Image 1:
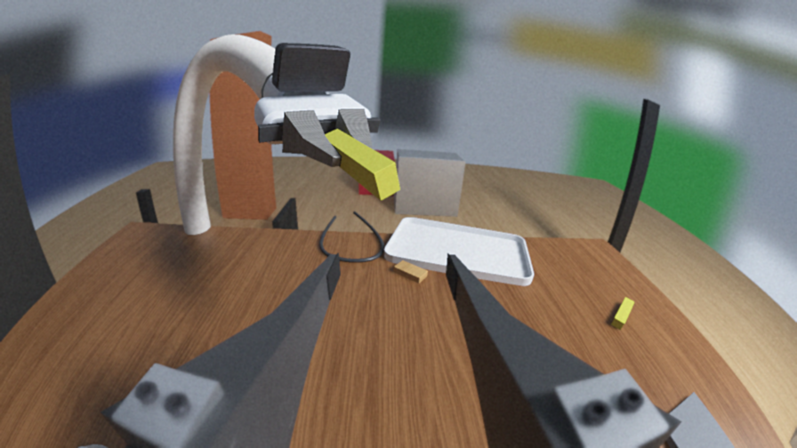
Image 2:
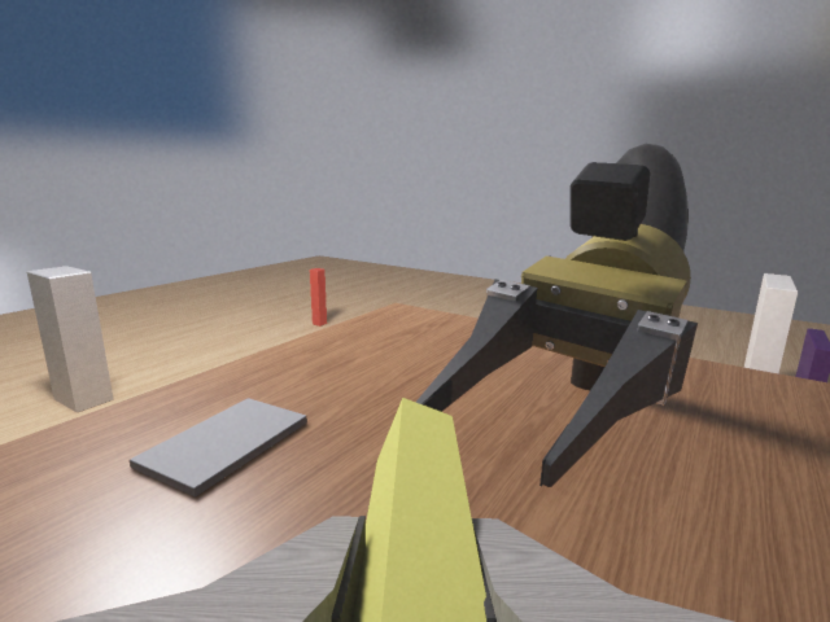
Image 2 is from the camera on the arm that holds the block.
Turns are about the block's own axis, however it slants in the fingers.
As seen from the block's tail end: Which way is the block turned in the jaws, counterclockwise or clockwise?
clockwise
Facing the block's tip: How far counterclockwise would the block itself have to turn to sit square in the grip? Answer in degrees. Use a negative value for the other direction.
-21
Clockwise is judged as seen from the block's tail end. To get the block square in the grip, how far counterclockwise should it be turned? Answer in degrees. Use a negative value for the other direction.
21
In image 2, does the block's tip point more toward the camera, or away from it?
away
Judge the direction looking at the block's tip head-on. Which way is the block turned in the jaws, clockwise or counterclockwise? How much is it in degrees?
21° counterclockwise
